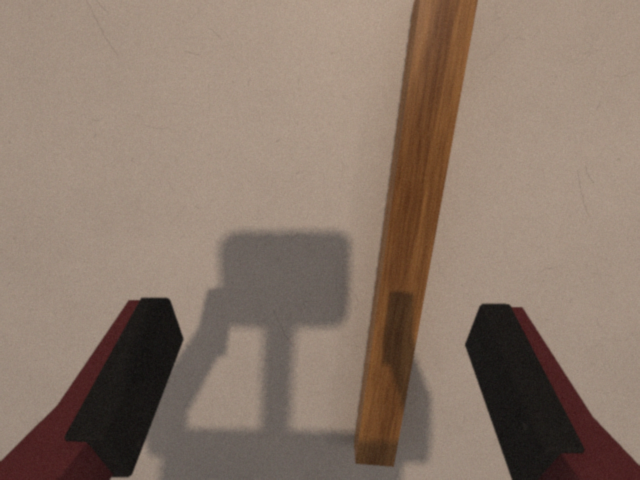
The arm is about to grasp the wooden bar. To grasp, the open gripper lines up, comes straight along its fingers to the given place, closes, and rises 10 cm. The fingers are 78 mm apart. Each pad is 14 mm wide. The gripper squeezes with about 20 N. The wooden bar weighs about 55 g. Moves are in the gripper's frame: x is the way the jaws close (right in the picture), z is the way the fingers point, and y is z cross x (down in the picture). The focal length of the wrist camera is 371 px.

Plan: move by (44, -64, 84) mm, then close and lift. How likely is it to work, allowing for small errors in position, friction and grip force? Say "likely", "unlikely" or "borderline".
unlikely
